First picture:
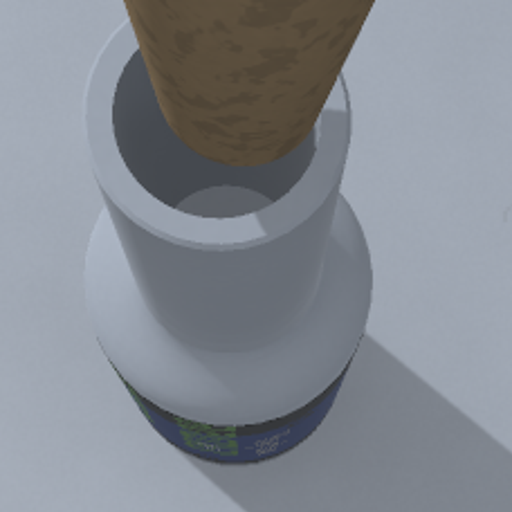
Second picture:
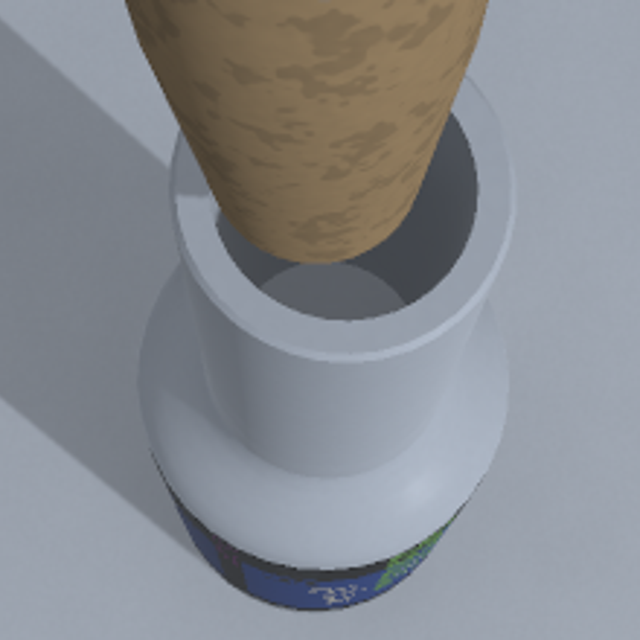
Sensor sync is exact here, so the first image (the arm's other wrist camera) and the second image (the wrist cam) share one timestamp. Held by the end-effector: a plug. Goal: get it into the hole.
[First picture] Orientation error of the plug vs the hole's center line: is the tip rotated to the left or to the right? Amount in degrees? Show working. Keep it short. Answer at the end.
Tip at [240, 84]
10 mm back along its center line: [244, 13]
If it were straight, that would be at [238, 11]
The difference has a component of 5.8 px to the right
At about 15.78 px/mm, that's 5.8 / 15.78 = 0.4 mm
Its top leans asin(0.4 / 10) = 2° that way, so its tip points to the left
Answer: left, 2°
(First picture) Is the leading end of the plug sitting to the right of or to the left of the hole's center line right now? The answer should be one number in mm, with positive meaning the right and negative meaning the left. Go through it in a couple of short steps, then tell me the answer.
Tip at [240, 84], hole at [217, 116]
Gap along the axis ≈ 4.9 mm
Pushed straight in, it lands at [241, 113]
Its miss has a component of 24.1 px to the right
Scale that way ≈ 13.01 px/mm
Offset = 24.1 / 13.01 = 1.9 mm
Answer: +1.9
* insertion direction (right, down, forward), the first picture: [-0.05, 0.06, 1.00]
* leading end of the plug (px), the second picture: [315, 157]
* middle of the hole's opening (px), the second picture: [344, 187]
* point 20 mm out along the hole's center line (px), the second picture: [362, 14]
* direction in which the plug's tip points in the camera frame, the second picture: [-0.02, 0.06, 1.00]
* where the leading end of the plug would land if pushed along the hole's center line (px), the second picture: [313, 191]
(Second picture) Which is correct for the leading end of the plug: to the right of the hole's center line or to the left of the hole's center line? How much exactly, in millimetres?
left, 1.8 mm
